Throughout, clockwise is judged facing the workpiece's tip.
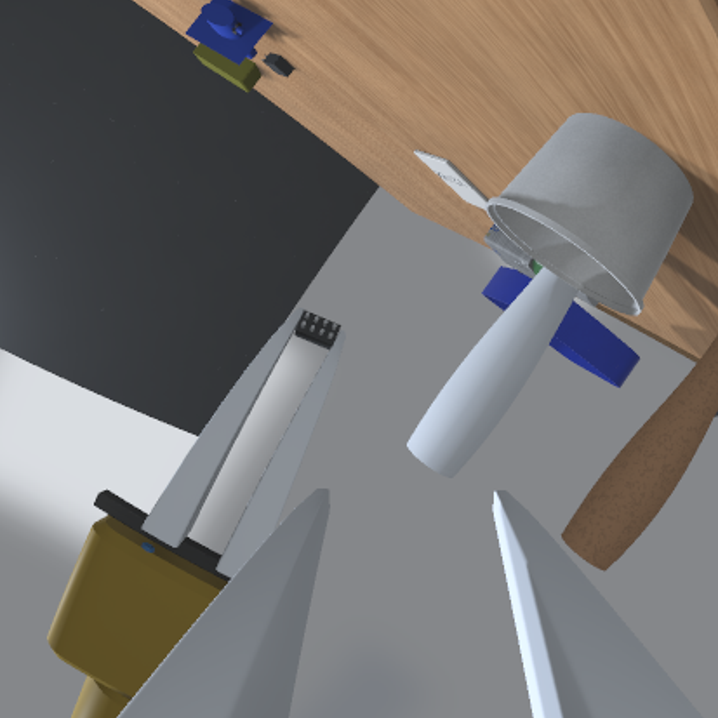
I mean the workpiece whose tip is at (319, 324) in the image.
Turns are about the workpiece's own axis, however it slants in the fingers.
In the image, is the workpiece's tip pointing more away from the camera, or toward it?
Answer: toward
